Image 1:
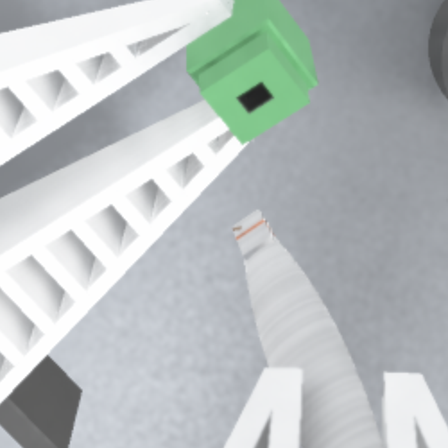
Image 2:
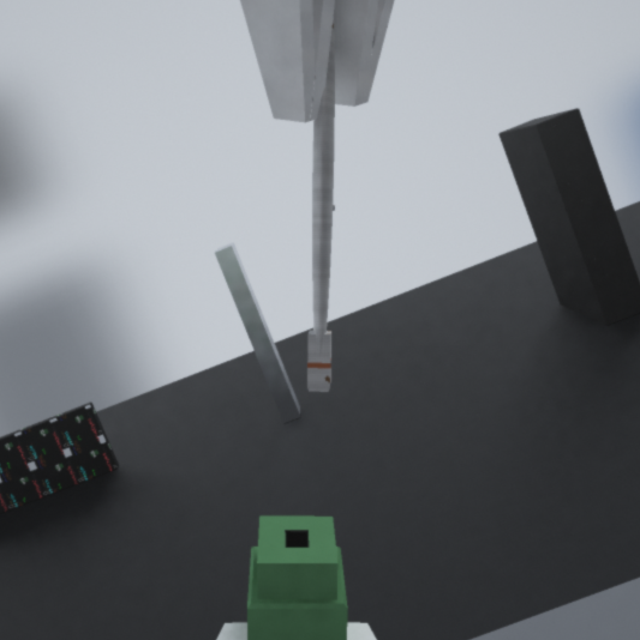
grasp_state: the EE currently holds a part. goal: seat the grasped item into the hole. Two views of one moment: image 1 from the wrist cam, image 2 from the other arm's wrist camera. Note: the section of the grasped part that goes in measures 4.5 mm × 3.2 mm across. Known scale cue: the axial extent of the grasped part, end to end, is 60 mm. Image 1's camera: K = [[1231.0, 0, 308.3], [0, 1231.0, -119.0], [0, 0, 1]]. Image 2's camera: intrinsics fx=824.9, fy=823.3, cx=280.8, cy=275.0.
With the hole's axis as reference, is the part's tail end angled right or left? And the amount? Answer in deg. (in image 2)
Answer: 1° right
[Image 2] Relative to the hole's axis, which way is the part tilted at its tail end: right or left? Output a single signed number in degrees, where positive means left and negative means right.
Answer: -1
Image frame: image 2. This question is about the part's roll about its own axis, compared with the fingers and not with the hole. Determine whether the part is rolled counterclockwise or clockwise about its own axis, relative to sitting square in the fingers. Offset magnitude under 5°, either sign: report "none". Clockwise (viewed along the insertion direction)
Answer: counterclockwise
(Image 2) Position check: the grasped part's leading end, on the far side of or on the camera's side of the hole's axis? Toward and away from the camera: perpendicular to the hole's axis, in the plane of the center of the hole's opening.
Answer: camera's side
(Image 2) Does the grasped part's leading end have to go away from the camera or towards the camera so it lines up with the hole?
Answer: away
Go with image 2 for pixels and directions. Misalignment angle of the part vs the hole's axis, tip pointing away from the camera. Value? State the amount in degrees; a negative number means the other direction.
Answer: -11
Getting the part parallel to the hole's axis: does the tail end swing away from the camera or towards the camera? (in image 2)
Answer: towards
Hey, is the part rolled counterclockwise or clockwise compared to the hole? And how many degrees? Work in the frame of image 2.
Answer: 4° clockwise
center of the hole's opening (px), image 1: [255, 97]
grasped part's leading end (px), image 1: [249, 224]
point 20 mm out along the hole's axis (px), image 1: [262, 165]
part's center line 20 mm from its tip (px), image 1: [283, 302]
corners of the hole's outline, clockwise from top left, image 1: [237, 98], [261, 82], [273, 97], [249, 113]
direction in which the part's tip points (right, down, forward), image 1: [-0.26, -0.23, 0.94]
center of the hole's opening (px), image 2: [296, 538]
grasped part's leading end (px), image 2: [319, 388]
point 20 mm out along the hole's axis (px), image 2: [297, 421]
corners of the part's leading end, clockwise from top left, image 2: [310, 386], [328, 386], [328, 391], [308, 391]
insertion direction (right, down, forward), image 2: [0.00, 0.97, 0.24]
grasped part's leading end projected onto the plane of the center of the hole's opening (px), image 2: [316, 555]
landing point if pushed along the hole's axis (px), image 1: [241, 126]
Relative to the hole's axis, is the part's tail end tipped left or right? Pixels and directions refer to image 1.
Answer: right
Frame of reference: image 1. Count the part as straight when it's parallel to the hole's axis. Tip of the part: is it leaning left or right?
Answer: Left.
